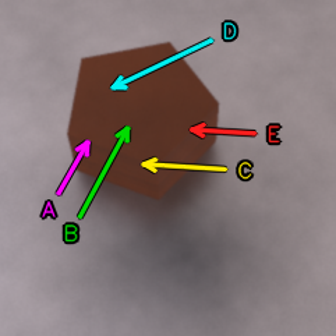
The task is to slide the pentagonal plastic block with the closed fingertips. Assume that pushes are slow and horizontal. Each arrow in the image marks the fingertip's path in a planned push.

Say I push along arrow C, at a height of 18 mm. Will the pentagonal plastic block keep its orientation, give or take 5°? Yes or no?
No
